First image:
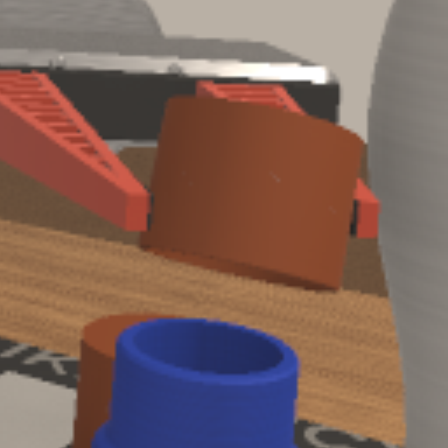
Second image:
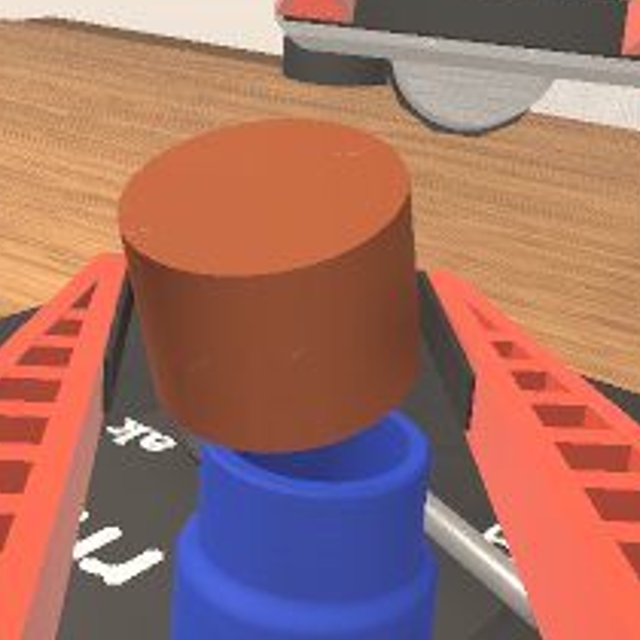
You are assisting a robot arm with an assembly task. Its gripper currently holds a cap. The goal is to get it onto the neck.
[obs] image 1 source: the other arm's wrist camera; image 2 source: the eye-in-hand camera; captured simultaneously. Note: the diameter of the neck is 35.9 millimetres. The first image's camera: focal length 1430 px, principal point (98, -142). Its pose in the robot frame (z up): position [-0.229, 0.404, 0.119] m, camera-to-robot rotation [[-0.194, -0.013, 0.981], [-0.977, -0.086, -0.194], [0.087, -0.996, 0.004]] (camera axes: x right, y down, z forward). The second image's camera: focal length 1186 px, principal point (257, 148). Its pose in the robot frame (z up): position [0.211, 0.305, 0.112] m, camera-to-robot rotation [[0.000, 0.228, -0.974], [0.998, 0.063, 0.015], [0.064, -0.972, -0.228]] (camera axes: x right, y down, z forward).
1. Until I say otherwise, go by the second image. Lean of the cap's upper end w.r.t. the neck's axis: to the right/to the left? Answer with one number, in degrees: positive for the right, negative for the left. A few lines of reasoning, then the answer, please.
Bottom at (287, 357)
20 mm back along its center line: (270, 248)
If it were straight, that would be at (296, 231)
The difference has a component of 23.5 px to the left
At about 6.88 px/mm, that's 23.5 / 6.88 = 3.4 mm
Its upper end leans asin(3.4 / 20) = 10° that way, so its bottom points to the right
=> -10
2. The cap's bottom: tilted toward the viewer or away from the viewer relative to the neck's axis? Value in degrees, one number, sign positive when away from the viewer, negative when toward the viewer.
+17
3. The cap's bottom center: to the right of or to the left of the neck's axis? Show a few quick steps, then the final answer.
Bottom at (287, 357), neck at (316, 435)
Gap along the axis ≈ 14.2 mm
Pushed straight on, it lands at (280, 443)
Its miss has a component of 35.2 px to the left
Scale that way ≈ 6.44 px/mm
Offset = 35.2 / 6.44 = 5.5 mm
=> left
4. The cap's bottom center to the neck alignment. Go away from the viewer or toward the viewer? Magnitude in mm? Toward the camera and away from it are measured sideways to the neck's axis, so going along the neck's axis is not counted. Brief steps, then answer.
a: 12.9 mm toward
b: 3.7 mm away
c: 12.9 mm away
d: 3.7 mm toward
The second image: bottom at (287, 357), neck at (316, 435)
The first image: bottom at (237, 270), neck at (207, 346)
Let g be the gap along the axis, d the offset away from the second image's camera, and s the offset to the right in the second image
s ≈ -5.5 mm
In the second image it looks 10.9 mm out along the axis: 0.89 g + 0.45 d + 0.01 s = 10.9
In the first image it looks 15.0 mm out along the axis: 0.95 g - 0.3 d - 0.07 s = 15.0
Solving: g = 14.2 mm, d = -3.7 mm
=> b
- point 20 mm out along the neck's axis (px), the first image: (216, 245)
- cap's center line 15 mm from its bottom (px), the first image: (250, 195)
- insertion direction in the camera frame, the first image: [-0.09, 1.00, 0.00]
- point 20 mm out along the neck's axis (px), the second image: (326, 315)
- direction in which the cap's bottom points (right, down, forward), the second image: [0.13, 0.87, 0.48]
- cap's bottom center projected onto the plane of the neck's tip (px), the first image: (230, 341)
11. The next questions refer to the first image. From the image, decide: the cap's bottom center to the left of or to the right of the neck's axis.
right
